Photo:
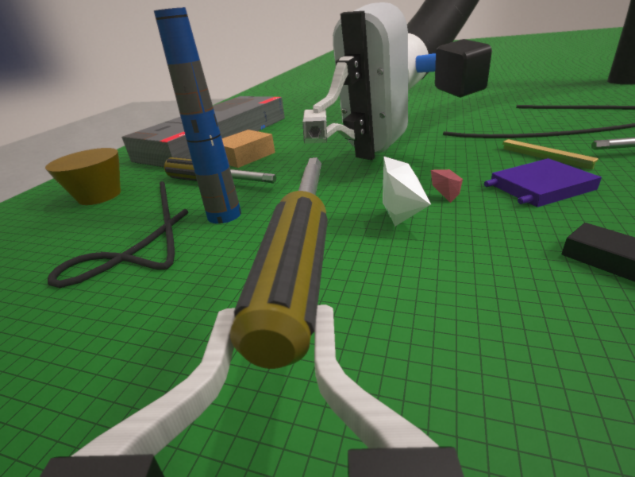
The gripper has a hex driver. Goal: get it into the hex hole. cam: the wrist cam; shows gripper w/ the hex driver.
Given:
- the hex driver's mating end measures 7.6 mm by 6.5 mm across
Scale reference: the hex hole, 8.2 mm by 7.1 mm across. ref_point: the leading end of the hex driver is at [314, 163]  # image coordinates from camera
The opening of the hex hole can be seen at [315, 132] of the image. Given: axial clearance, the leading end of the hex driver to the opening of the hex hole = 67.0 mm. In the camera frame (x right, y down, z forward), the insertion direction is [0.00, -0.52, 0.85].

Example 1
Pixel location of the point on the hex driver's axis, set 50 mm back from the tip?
[303, 207]
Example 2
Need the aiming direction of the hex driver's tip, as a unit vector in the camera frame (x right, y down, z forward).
[0.08, -0.53, 0.85]
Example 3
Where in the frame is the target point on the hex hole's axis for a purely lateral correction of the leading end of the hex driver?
[314, 166]
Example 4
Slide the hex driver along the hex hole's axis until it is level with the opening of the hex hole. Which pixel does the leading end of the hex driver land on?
[315, 129]
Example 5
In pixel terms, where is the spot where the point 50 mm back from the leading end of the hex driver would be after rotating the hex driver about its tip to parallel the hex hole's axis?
[313, 207]
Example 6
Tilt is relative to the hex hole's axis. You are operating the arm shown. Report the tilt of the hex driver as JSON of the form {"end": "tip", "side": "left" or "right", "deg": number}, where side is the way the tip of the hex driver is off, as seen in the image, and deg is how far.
{"end": "tip", "side": "right", "deg": 4}
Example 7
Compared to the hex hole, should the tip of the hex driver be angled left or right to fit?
Left.
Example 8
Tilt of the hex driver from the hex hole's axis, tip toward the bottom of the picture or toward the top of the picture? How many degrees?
0°
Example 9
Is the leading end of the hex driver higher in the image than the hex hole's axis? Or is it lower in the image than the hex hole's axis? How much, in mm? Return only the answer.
Higher, 1.5 mm
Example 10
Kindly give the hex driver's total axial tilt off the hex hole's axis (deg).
4°
